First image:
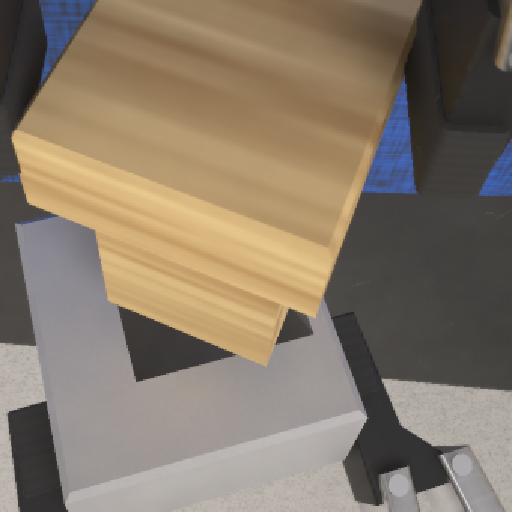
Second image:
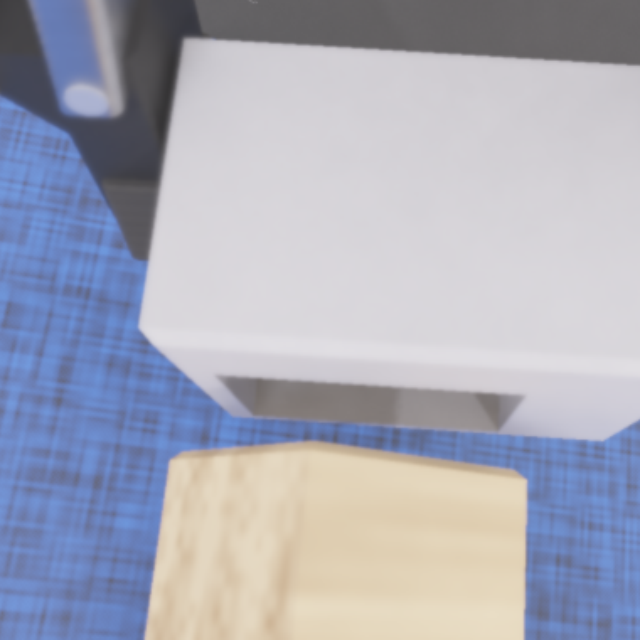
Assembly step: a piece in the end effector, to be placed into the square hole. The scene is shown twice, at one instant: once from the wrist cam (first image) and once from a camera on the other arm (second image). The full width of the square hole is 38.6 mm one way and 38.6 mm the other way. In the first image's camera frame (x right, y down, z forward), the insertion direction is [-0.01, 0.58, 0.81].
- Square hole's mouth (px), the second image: [373, 406]
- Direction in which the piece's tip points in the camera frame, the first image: [-0.01, 0.58, 0.81]
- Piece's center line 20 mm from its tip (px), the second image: [332, 621]
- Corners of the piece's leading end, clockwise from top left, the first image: [179, 174], [314, 226], [262, 360], [116, 300]
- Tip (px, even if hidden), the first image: [218, 262]
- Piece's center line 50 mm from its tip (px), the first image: [225, 138]
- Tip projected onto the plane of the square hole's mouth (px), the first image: [217, 276]
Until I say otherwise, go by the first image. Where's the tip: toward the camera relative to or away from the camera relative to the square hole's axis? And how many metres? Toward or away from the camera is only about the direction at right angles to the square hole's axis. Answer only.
Toward, 0.0004 m
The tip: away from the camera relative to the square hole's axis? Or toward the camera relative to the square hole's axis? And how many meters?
Toward, 0.0004 m
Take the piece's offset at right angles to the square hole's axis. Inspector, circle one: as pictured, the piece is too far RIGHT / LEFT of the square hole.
Right
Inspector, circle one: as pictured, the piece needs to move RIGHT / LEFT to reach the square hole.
Left
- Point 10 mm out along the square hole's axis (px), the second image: [367, 481]
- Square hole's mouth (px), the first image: [201, 274]
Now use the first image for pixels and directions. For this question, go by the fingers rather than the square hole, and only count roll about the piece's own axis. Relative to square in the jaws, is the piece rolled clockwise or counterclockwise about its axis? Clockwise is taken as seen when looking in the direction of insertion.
Clockwise
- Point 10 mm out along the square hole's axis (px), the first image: [201, 254]
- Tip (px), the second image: [345, 460]
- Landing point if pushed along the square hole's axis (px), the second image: [350, 403]
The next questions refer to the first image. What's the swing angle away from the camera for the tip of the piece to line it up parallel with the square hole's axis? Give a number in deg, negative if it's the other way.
0.0
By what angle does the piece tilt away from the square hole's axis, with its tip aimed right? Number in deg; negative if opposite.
0.0
